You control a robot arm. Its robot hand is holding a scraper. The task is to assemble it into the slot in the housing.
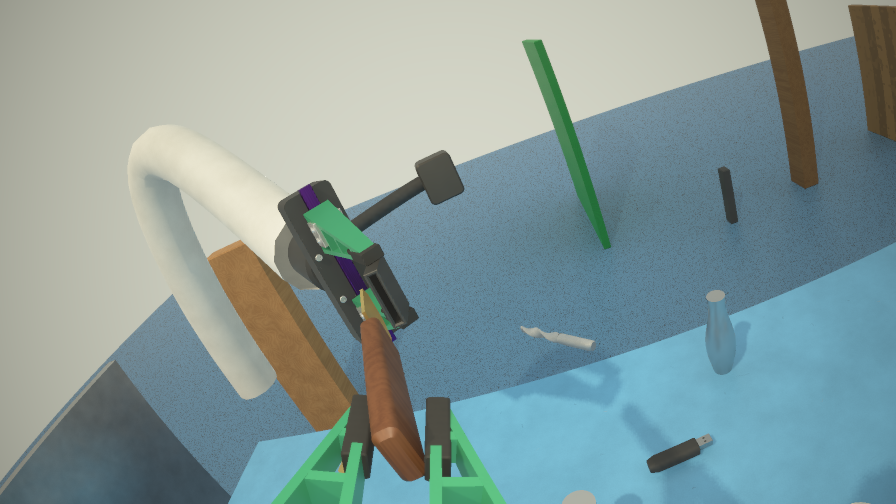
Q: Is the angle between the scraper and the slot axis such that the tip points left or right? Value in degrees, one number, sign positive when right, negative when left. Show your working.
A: Tip at [374, 306]
50 mm back along its center line: [383, 360]
If it were straight, that would be at [360, 367]
The difference has a component of 20.8 px right
At about 2.65 px/mm, that's 20.8 / 2.65 = 7.8 mm
Its rear end leans asin(7.8 / 50) = 9° that way, so its tip points left
Answer: -9

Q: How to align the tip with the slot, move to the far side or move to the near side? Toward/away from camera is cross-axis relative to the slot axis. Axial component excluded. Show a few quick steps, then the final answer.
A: Tip at [374, 306], slot at [385, 300]
Gap along the axis ≈ 19.7 mm
Pushed straight in, it lands at [378, 288]
Its miss has a component of 10.0 px to the near side
Scale that way ≈ 1.74 px/mm
Offset = 10.0 / 1.74 = 5.7 mm
Answer: Far side

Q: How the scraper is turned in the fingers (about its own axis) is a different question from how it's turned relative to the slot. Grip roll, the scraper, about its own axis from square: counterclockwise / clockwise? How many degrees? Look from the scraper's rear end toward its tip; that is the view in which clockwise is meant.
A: Counterclockwise, 27 deg

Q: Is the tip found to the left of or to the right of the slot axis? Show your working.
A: Tip at [374, 306], slot at [385, 300]
Gap along the axis ≈ 19.7 mm
Pushed straight in, it lands at [378, 288]
Its miss has a component of 9.0 px left
Scale that way ≈ 1.96 px/mm
Offset = 9.0 / 1.96 = 4.6 mm
Answer: Left

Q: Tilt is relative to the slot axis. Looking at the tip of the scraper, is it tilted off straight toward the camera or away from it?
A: Away

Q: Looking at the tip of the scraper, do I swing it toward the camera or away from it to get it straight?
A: Toward
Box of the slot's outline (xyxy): [368, 274, 402, 324]
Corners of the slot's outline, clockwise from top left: [368, 277], [375, 274], [402, 322], [395, 324]
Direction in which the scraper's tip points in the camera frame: [-0.22, -0.29, 0.93]
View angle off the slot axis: 27 deg
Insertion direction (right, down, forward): [-0.04, -0.35, 0.93]
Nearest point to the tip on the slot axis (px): [381, 319]
